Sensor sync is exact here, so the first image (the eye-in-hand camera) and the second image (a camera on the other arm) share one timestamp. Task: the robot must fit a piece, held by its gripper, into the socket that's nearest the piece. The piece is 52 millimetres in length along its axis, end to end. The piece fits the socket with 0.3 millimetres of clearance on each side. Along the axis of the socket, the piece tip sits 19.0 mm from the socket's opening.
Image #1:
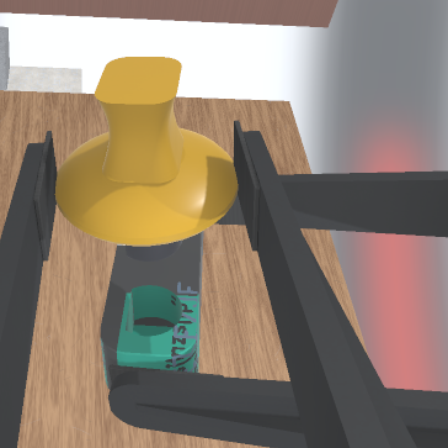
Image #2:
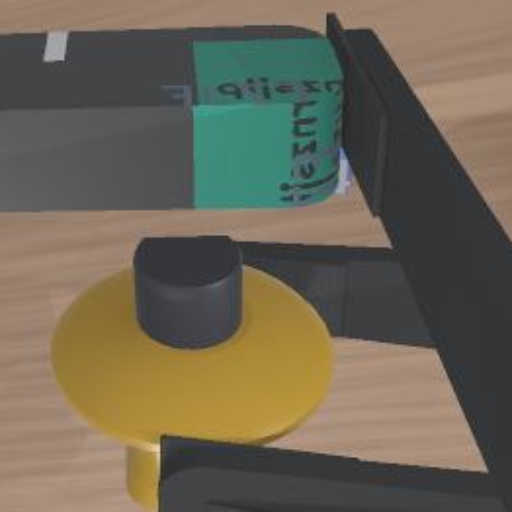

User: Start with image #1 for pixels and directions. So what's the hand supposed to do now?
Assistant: Move the piece 2 mm to the left and 8 mm toward the viewer. Then push it straight in.
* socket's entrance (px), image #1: (148, 309)
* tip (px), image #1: (149, 240)
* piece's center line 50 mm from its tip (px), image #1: (139, 84)
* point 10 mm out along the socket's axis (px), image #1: (146, 283)
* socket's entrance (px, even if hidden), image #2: (233, 160)
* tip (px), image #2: (187, 254)
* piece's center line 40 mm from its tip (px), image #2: (191, 423)
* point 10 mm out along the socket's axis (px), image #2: (234, 209)
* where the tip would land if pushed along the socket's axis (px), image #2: (185, 163)
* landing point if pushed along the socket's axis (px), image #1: (152, 289)
